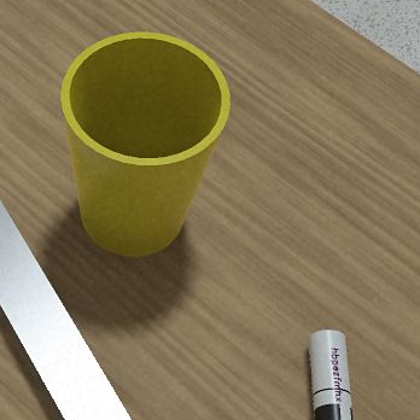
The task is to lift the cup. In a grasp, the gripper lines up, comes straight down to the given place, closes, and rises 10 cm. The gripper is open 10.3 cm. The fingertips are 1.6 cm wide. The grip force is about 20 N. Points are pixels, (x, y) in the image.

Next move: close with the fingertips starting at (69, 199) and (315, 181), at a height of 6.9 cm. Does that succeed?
No
